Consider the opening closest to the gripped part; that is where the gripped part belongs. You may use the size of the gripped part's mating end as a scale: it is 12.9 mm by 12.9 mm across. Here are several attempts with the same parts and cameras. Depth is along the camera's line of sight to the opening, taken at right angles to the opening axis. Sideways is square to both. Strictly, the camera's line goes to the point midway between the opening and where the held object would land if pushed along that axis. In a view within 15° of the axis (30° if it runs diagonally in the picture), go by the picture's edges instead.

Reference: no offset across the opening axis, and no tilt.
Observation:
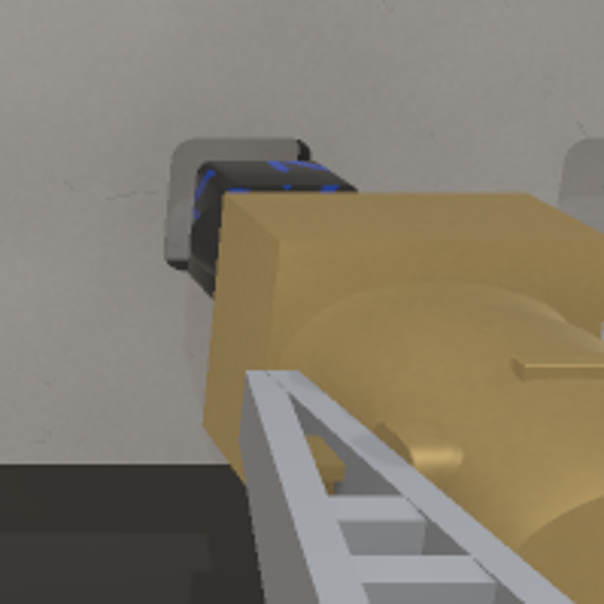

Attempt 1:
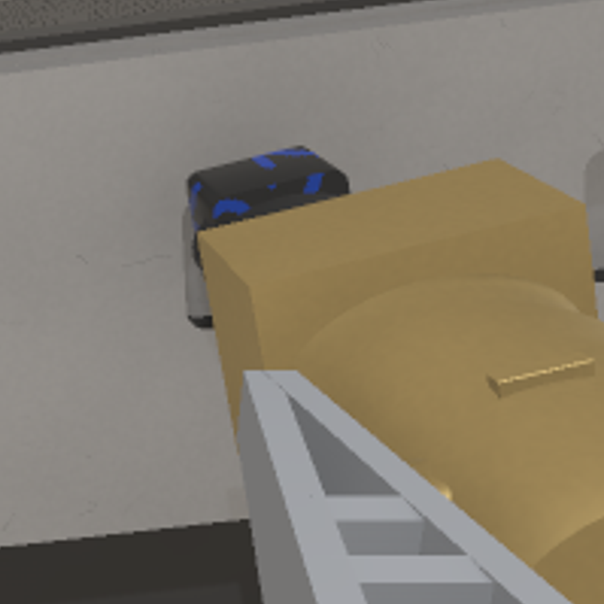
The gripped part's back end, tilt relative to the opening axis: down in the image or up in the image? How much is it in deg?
0.7° down
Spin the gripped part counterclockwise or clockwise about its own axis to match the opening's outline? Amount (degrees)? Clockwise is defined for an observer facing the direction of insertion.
7.5° clockwise
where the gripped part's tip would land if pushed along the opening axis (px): [250, 211]

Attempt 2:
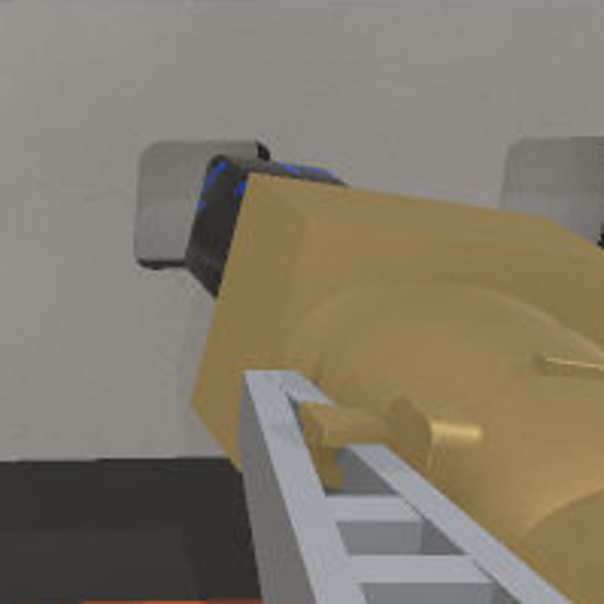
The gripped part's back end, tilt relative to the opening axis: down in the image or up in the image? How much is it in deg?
1.8° down
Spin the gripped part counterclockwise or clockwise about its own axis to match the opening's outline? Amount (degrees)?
8.8° counterclockwise
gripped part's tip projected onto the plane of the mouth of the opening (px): [211, 189]

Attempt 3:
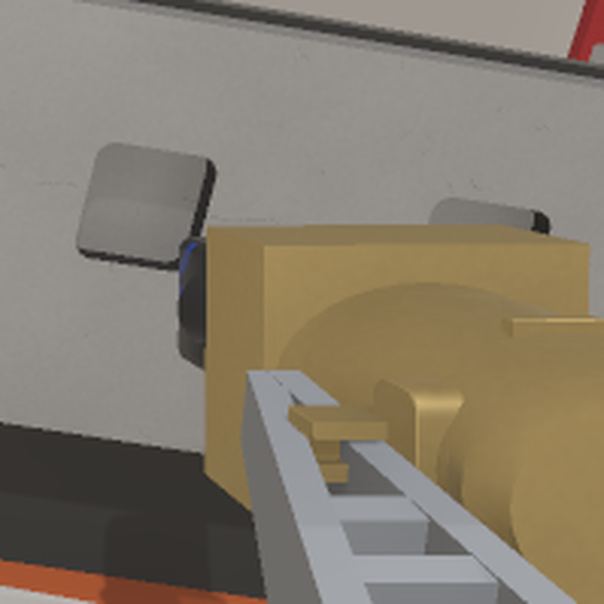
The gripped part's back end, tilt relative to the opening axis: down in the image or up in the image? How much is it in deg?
11.9° up
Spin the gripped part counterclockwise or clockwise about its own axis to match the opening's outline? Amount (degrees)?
9.5° clockwise
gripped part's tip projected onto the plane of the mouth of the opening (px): [167, 224]

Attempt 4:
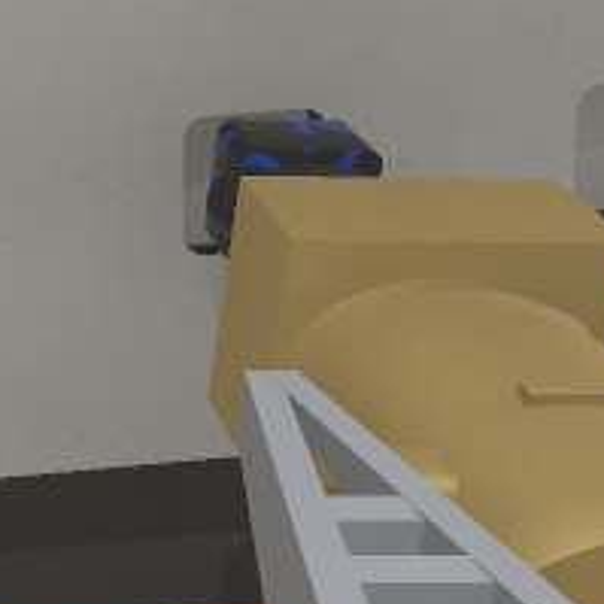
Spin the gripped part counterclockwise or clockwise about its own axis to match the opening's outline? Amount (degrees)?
3.9° counterclockwise
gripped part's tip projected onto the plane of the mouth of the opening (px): [266, 172]

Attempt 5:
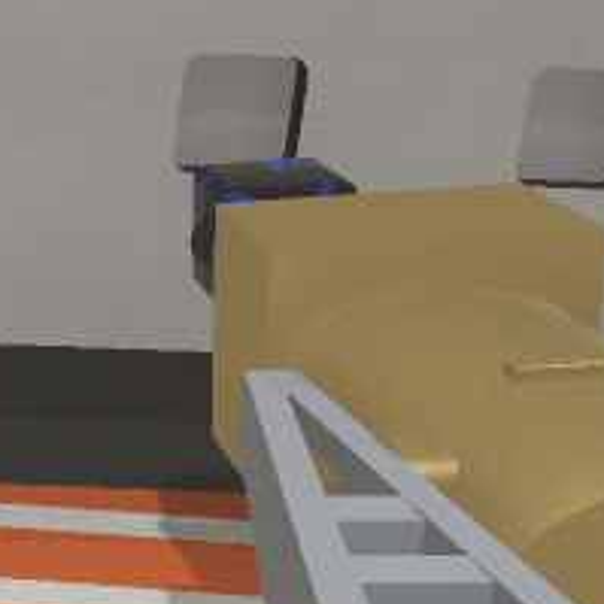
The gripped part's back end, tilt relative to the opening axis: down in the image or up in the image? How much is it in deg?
0.0°
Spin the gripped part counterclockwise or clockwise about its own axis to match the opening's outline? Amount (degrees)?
6.5° clockwise
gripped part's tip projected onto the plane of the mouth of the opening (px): [178, 154]

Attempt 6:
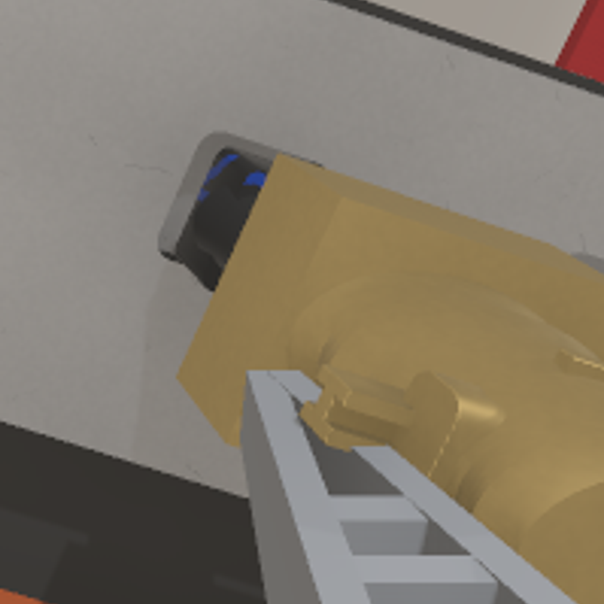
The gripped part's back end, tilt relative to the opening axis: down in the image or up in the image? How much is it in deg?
0.1° down
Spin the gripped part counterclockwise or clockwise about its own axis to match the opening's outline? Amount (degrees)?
0.0°
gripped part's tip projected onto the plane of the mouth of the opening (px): [241, 210]

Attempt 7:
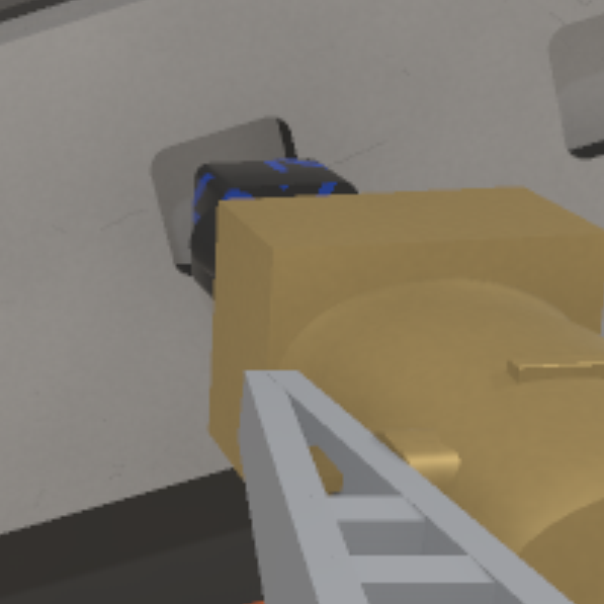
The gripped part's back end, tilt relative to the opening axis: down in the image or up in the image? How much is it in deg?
0.0°
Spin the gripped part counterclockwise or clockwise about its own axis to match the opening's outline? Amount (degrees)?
15.3° counterclockwise
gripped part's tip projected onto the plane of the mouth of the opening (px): [246, 213]
